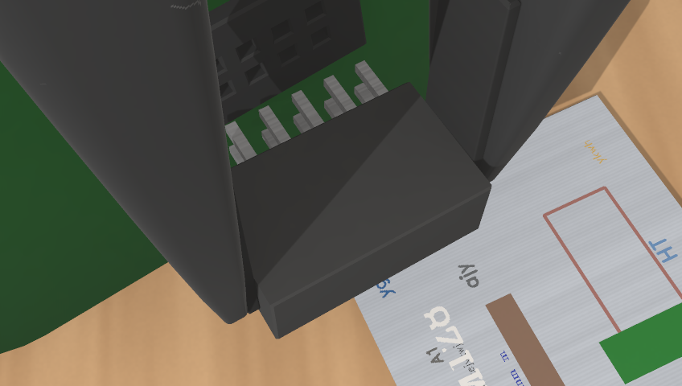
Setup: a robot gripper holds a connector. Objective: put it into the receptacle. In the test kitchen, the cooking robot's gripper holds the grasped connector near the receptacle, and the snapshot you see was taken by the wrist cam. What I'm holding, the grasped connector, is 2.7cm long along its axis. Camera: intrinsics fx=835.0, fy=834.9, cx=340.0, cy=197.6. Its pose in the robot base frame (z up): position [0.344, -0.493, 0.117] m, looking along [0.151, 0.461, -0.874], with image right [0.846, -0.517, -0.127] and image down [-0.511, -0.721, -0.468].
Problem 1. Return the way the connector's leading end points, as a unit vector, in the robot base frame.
[0.01, 1.00, 0.05]
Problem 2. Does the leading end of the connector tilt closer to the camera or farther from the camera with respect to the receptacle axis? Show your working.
Leading end at (281, 114)
20 mm back along its center line: (356, 223)
If it were straight, that would be at (357, 219)
The difference has a component of 2.9 px farther from the camera
At about 3.35 px/mm, that's 2.9 / 3.35 = 0.9 mm
Its rear end leans asin(0.9 / 20) = 3° that way, so its leading end points closer to the camera
=> Closer
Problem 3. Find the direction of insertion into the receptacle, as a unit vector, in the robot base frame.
[0.00, 1.00, 0.00]
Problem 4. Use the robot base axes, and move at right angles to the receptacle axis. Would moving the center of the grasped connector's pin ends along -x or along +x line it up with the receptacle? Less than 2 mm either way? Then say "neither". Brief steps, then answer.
Move right ≈ -1.7 mm, along [0.99, 0.00, 0.16]
Move farther from the camera ≈ -8.8 mm, along [0.16, 0.00, -0.99]
x: -1.7 × 0.99 + -8.8 × 0.16 = -3.1 mm
=> -x
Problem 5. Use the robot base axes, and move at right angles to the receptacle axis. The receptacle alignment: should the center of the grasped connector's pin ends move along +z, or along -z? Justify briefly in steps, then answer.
Move right ≈ -1.7 mm, along [0.99, 0.00, 0.16]
Move farther from the camera ≈ -8.8 mm, along [0.16, 0.00, -0.99]
z: -1.7 × 0.16 + -8.8 × -0.99 = 8.4 mm
=> +z
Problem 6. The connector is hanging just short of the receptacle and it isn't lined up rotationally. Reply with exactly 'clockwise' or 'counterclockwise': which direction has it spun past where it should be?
clockwise
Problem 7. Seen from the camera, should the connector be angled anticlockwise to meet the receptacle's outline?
Yes
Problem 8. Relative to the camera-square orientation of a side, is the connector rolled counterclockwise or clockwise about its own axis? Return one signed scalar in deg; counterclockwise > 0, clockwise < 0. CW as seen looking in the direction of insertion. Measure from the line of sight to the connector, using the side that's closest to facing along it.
-17
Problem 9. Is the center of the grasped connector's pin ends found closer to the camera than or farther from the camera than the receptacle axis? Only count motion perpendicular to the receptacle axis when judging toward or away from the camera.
Farther
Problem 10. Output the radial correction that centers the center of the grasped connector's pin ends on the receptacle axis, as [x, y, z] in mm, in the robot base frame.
[-3.1, 0.0, 8.5]
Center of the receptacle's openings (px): (236, 71)
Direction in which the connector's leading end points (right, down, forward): [-0.51, -0.75, 0.42]
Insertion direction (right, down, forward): [-0.52, -0.72, 0.46]
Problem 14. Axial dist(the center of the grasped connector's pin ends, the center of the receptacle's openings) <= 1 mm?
No
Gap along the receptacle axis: 3.6 mm
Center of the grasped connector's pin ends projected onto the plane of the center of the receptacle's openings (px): (269, 96)
